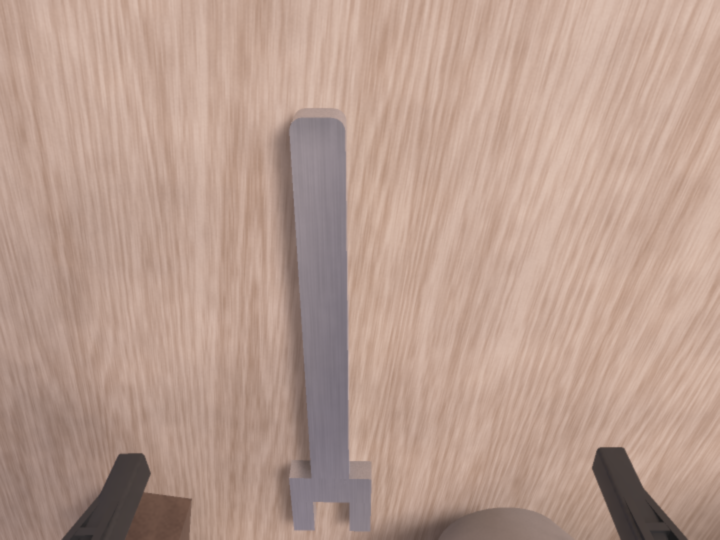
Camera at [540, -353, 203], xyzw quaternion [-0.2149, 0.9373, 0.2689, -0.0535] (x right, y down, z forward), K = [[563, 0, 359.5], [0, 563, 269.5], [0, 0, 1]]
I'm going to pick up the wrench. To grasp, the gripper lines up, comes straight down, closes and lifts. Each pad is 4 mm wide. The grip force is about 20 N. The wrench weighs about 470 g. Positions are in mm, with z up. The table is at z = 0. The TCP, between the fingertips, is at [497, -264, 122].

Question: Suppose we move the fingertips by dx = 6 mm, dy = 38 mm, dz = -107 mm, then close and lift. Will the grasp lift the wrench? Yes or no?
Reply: No

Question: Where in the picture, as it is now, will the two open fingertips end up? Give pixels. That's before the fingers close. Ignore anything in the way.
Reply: [197, 299] and [432, 294]

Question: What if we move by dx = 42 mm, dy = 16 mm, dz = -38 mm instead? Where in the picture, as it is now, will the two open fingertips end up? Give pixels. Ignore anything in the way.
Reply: [28, 336] and [379, 329]

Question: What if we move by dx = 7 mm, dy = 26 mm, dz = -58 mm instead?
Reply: [165, 358] and [460, 353]

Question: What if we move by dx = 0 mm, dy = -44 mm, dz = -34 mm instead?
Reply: [246, 227] and [666, 216]

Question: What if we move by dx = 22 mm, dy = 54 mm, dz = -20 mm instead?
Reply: [46, 497] and [381, 493]

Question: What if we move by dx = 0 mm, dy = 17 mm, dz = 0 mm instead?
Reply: [130, 506] and [545, 502]

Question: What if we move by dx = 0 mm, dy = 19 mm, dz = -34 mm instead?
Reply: [171, 405] and [508, 399]
